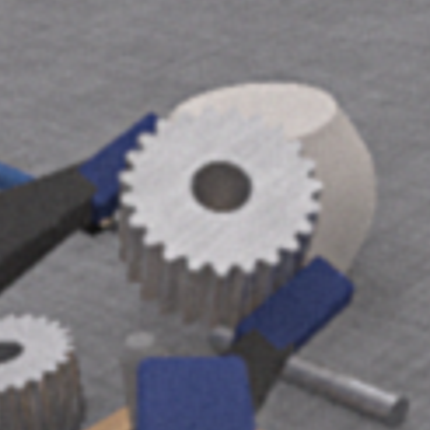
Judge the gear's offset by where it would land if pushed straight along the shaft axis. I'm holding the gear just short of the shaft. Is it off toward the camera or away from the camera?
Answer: It's off toward the camera.
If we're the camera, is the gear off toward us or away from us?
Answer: toward us
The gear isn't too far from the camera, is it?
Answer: No, it isn't.
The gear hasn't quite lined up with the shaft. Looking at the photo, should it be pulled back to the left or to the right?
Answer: It should be pulled back to the left.
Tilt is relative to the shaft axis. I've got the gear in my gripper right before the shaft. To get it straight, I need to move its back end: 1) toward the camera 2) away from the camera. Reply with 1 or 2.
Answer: 2
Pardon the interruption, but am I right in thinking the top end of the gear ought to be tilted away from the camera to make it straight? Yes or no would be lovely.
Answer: Yes
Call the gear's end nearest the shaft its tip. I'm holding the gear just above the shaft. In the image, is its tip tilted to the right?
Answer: No
